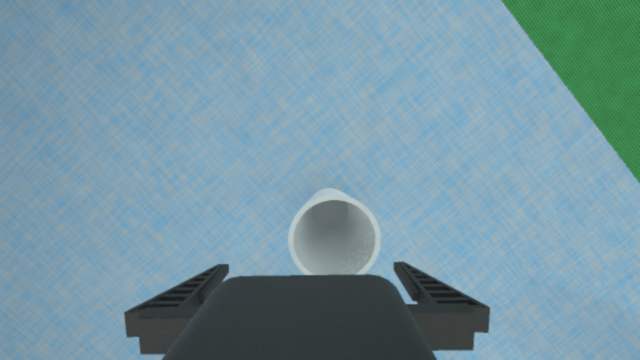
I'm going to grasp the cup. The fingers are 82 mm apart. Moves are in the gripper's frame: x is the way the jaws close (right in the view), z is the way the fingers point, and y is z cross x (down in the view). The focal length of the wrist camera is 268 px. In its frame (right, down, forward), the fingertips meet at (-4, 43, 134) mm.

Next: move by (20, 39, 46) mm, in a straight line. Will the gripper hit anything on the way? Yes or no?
No

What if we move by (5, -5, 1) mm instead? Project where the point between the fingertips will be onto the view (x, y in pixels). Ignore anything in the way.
(320, 255)

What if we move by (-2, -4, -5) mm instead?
(306, 263)

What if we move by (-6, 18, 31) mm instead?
(302, 272)

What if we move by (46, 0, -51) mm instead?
(452, 336)

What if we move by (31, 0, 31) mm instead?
(363, 244)

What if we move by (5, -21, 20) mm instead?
(320, 216)

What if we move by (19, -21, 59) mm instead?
(340, 201)

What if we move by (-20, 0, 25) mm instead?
(279, 248)
